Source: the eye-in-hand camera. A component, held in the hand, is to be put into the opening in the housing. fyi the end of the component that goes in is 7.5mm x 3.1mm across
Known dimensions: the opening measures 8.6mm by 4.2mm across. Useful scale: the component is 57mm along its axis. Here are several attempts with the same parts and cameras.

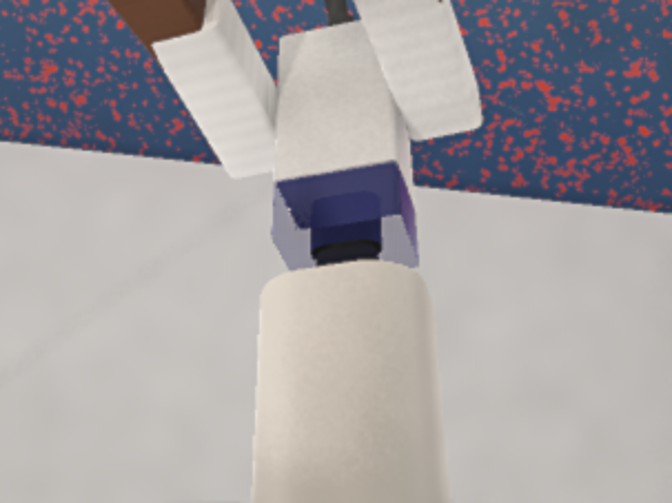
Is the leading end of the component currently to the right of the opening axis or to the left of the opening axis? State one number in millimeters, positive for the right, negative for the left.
0.0
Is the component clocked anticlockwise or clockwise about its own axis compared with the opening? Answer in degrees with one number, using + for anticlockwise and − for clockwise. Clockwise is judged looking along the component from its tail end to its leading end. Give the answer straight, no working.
0
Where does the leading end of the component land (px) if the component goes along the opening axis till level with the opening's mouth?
(346, 251)

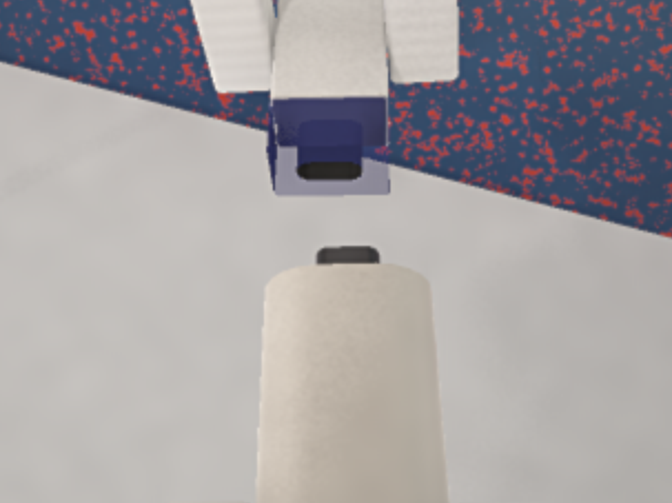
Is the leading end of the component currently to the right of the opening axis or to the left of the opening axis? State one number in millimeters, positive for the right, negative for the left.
2.4
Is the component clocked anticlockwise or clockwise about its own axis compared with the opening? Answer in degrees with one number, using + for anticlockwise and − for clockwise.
0
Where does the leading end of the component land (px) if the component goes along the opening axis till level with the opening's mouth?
(348, 158)

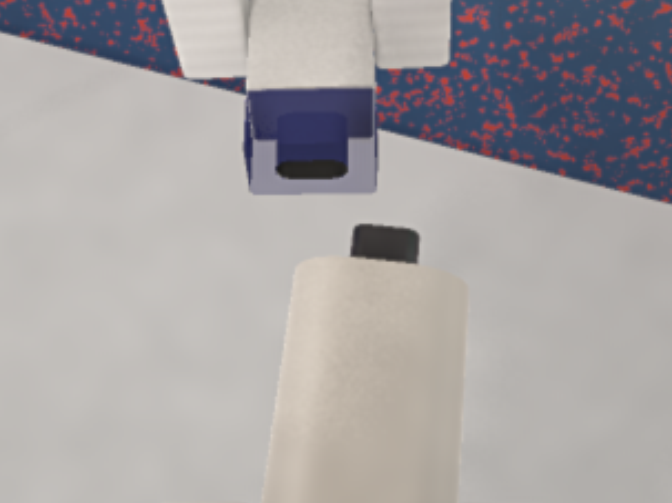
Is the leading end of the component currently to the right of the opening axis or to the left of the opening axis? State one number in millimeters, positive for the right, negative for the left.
8.4
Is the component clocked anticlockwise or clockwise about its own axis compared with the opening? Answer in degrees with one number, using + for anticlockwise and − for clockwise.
0
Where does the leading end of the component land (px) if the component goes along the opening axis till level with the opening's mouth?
(383, 168)

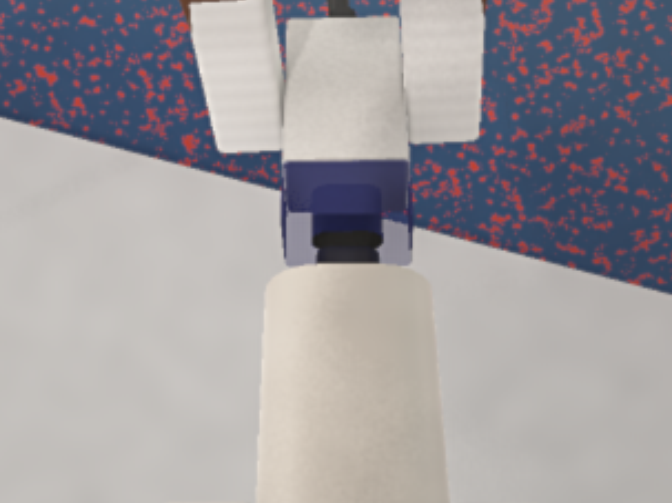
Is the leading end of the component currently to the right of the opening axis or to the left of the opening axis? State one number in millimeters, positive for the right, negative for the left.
0.0
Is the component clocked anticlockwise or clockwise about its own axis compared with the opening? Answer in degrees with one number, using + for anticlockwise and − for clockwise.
0
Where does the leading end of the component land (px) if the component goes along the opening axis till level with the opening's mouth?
(347, 241)

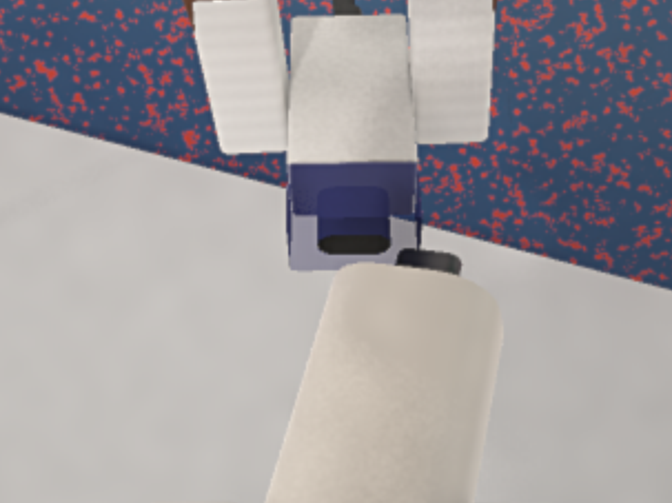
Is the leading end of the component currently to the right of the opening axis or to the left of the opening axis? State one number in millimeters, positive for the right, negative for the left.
8.7
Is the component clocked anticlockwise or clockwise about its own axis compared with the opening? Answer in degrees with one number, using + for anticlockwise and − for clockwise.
10
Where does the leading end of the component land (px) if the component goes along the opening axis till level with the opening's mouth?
(429, 249)

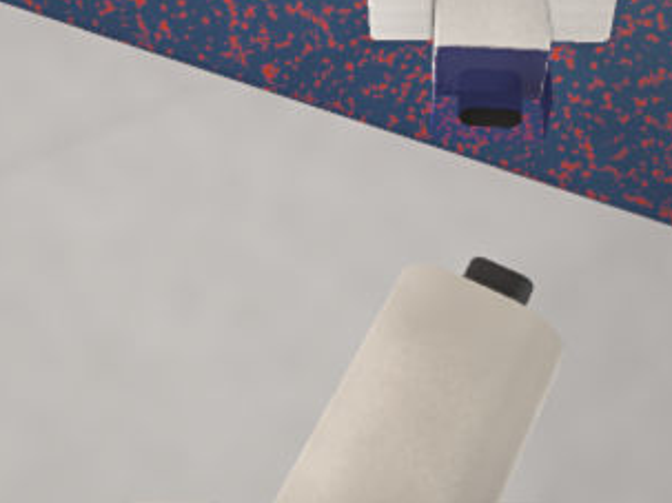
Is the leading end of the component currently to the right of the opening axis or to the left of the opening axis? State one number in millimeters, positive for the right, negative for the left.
1.0
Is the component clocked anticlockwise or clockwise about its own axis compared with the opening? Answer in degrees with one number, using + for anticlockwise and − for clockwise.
0
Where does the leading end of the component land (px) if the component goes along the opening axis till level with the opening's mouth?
(497, 82)

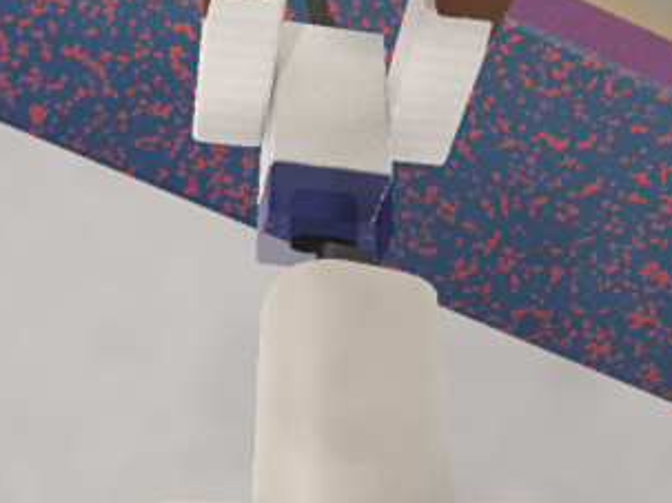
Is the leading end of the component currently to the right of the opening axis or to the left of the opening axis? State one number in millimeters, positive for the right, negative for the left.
2.8
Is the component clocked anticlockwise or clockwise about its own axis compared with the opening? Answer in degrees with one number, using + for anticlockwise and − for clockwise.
-8
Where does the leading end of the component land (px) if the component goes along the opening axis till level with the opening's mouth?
(346, 232)

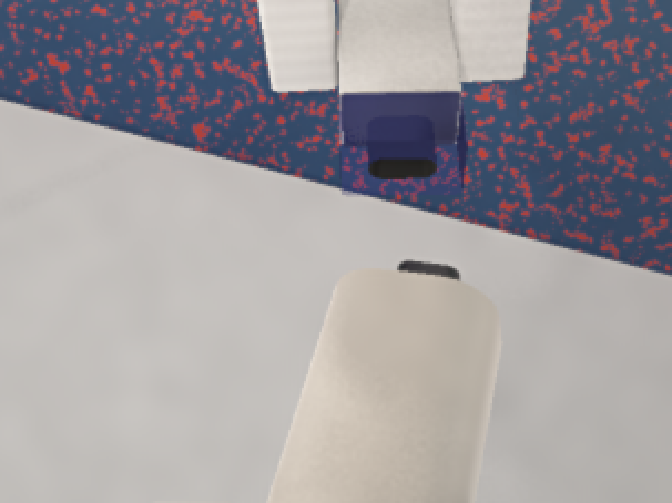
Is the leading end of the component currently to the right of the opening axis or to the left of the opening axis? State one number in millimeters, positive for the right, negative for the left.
2.2
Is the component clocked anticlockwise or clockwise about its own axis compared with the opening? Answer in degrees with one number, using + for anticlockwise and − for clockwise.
8
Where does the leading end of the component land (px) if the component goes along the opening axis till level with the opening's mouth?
(422, 183)
